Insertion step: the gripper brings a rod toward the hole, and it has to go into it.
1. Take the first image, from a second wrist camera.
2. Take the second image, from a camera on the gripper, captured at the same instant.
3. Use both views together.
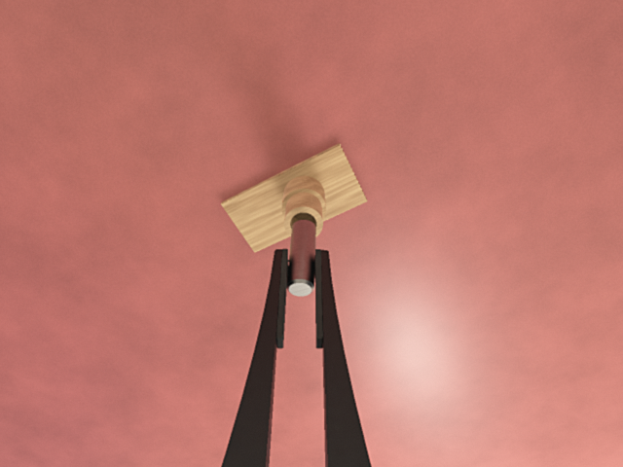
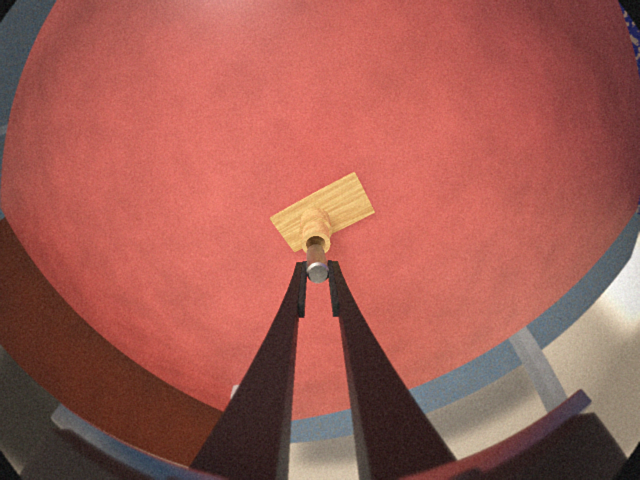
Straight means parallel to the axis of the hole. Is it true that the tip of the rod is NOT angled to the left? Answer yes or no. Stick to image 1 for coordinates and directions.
yes
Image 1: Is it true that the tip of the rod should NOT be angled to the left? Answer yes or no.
no
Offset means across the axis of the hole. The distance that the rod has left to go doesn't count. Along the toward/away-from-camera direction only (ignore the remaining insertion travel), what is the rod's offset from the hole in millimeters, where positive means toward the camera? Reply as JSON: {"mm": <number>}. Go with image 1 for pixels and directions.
{"mm": 2}
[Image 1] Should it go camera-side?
No.
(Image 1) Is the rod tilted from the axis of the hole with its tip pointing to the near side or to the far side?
Near side
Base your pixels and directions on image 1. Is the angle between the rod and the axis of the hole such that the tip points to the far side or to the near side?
Near side
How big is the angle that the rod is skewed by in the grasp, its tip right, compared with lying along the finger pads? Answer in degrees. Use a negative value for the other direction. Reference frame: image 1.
2
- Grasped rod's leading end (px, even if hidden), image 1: [304, 226]
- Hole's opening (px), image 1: [303, 224]
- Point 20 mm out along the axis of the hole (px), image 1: [303, 247]
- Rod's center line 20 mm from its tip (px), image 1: [301, 262]
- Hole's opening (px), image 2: [315, 244]
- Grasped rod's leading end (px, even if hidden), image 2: [315, 252]
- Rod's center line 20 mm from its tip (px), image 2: [316, 264]
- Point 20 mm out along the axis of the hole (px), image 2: [316, 264]
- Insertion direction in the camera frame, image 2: [-0.02, -0.50, 0.87]
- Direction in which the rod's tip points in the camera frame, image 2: [-0.04, -0.23, 0.97]
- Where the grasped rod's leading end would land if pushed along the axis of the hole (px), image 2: [315, 247]
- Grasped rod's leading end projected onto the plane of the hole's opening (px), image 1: [304, 220]
